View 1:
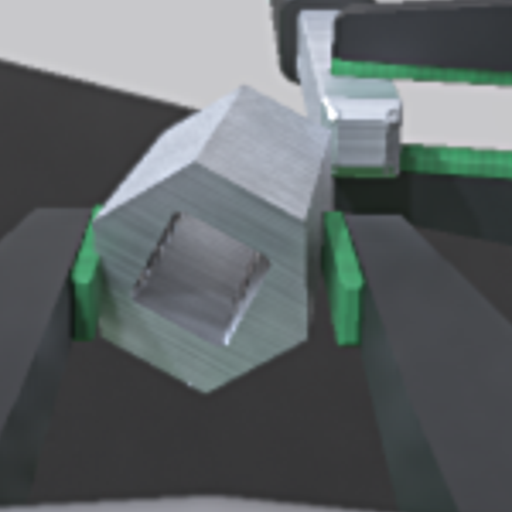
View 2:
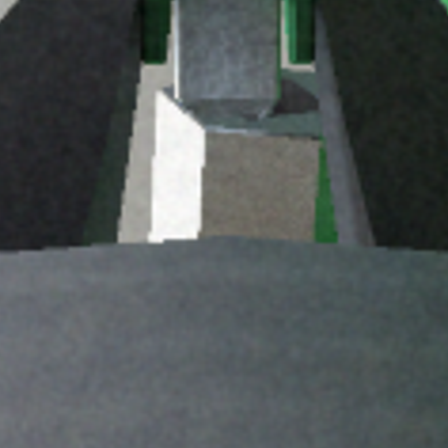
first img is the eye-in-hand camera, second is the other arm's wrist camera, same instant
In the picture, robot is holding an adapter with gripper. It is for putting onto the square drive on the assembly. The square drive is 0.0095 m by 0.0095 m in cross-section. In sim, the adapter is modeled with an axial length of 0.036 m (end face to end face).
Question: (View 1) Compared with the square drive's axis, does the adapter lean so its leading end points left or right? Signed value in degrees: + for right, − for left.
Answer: 7.0

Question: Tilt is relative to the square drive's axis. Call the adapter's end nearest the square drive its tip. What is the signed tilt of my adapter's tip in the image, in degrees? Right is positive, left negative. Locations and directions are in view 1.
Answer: 7.0°

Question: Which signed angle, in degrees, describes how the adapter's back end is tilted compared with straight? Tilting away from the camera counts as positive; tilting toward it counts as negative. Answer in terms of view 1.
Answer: -4.9°

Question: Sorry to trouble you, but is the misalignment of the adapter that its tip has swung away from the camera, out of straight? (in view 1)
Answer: Yes

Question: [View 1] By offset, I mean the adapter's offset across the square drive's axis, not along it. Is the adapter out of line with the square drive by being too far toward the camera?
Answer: No

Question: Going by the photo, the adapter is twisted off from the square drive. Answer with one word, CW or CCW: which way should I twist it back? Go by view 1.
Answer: CCW

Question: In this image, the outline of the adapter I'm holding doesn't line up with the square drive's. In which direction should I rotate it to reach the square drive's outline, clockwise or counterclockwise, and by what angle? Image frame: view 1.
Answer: Counterclockwise, 26.1°.
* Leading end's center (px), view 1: [248, 178]
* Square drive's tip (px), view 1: [361, 142]
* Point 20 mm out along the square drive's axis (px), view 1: [380, 200]
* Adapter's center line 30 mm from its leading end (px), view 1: [210, 258]
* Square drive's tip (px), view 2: [227, 109]
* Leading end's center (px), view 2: [267, 97]
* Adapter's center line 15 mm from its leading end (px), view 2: [257, 235]
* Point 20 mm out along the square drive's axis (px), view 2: [227, 320]
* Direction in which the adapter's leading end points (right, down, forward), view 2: [0.06, -0.97, -0.24]
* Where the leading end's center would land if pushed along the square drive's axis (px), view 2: [267, 80]
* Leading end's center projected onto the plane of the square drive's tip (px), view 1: [248, 173]
